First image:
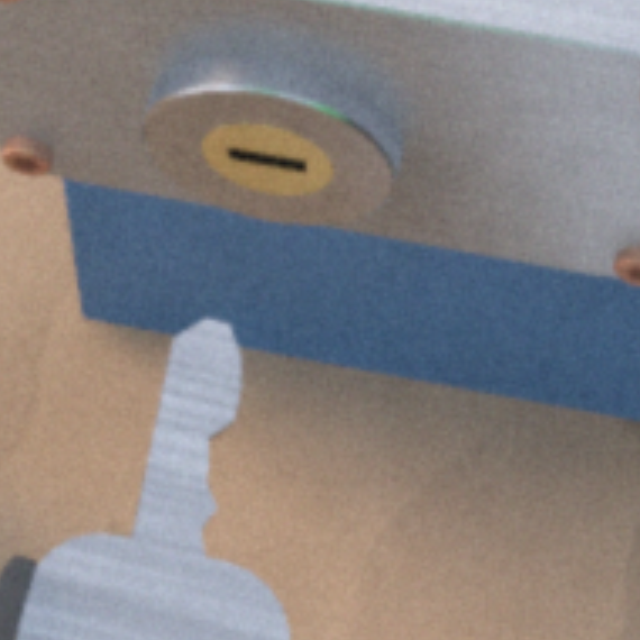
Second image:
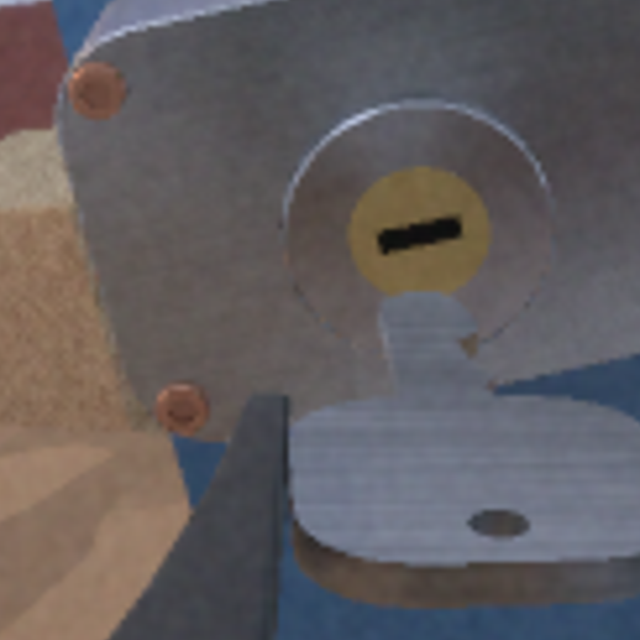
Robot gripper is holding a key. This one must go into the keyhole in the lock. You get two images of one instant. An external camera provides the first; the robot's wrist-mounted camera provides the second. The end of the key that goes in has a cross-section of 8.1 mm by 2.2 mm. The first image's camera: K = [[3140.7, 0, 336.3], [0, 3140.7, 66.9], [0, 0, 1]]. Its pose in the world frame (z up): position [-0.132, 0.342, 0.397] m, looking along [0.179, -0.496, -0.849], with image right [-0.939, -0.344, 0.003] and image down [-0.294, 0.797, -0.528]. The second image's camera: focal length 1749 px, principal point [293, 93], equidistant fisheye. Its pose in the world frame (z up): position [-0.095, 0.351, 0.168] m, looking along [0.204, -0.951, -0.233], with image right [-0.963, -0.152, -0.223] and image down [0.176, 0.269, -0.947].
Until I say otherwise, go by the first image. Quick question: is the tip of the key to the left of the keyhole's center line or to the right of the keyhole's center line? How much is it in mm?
left, 1.0 mm
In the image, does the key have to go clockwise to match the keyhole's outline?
No.
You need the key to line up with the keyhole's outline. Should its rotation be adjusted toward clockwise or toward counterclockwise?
It should be adjusted toward counterclockwise.
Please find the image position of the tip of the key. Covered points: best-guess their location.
[215, 325]
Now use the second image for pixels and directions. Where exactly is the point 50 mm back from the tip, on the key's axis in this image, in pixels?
[507, 575]
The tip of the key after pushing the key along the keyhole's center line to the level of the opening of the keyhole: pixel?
[408, 229]
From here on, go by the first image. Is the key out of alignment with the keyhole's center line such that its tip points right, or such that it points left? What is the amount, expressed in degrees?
left, 3 degrees
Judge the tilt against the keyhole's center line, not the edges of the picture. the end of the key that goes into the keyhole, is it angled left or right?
left
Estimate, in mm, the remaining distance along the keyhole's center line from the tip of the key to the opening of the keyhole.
20.5 mm
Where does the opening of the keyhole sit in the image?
[267, 159]
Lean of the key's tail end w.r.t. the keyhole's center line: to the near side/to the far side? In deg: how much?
0 degrees
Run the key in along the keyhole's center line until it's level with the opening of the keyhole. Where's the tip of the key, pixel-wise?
[258, 154]
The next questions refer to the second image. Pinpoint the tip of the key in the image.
[421, 301]
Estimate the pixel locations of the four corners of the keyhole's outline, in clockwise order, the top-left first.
[375, 231], [458, 213], [463, 237], [380, 255]
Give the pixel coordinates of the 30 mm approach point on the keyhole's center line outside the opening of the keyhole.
[441, 348]
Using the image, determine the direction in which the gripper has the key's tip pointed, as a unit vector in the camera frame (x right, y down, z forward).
[-0.04, -0.23, 0.97]
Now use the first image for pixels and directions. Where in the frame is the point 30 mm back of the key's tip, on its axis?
[161, 599]
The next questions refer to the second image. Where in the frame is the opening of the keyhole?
[419, 234]
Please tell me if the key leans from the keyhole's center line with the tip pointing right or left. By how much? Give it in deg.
left, 3 degrees
